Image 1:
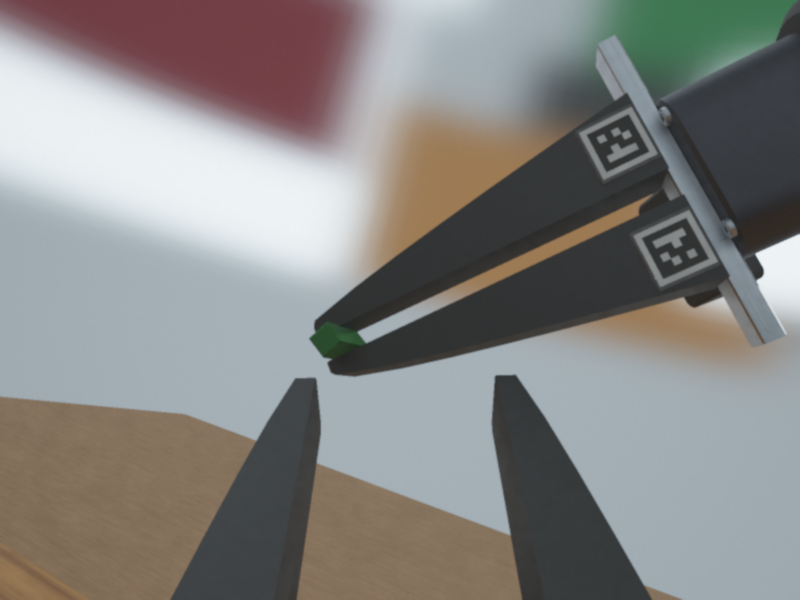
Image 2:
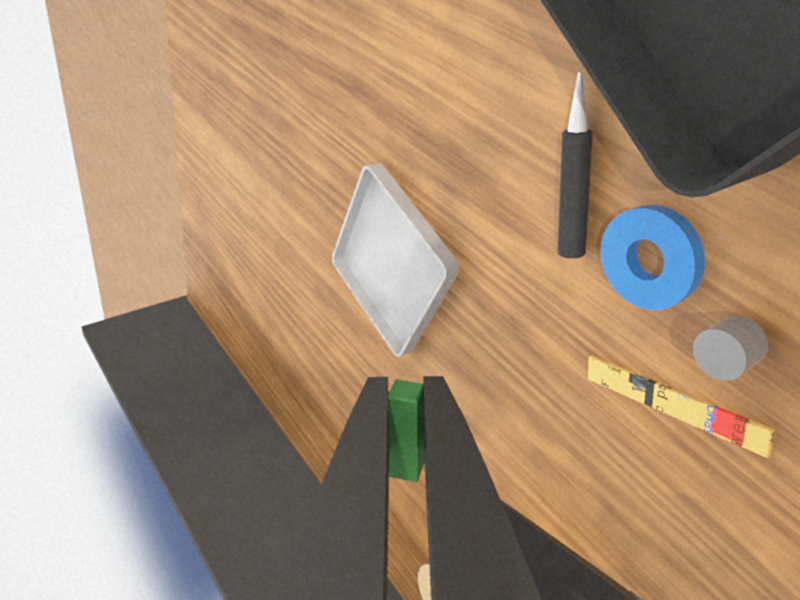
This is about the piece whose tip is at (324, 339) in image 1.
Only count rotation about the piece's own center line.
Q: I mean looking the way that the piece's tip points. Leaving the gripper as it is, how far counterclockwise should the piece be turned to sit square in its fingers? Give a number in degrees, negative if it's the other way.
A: 17

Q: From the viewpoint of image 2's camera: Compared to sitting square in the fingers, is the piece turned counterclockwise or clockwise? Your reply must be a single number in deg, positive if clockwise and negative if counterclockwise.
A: 17

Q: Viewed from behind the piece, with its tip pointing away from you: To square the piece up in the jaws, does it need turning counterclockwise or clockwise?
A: Counterclockwise

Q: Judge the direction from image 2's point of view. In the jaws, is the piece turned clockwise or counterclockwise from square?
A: Clockwise
